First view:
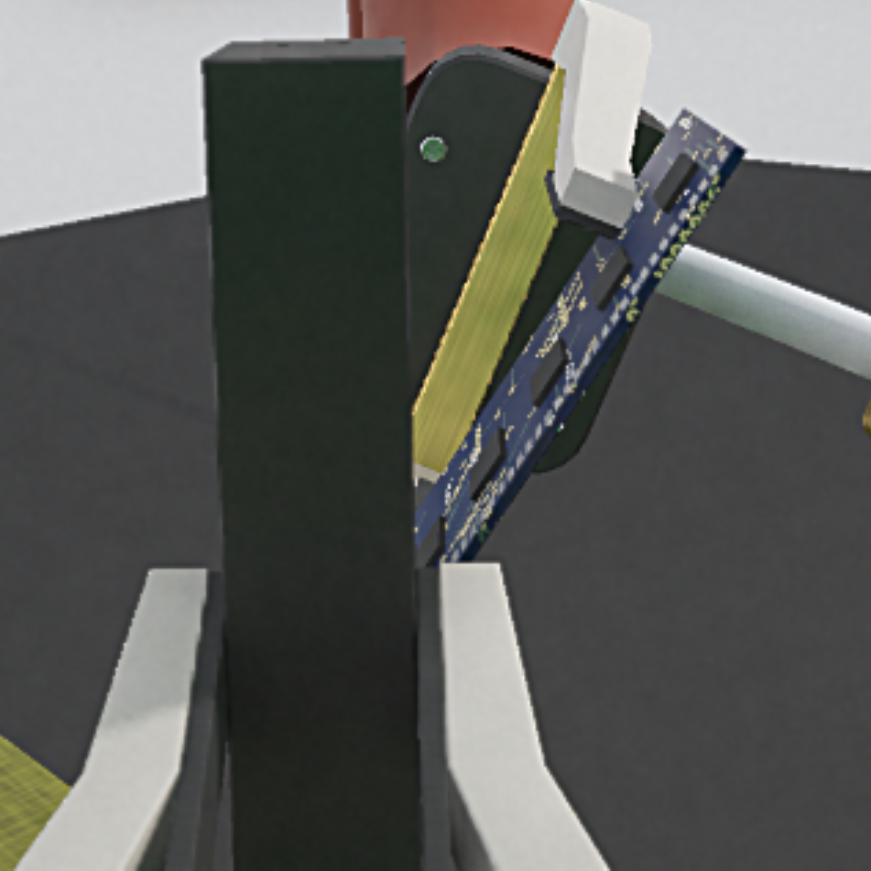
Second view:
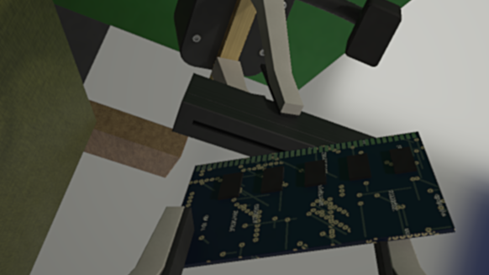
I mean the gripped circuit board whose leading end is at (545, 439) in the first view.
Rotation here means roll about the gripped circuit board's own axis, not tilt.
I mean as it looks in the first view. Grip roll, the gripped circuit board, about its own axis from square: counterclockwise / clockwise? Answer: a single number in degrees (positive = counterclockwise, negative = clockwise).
-10
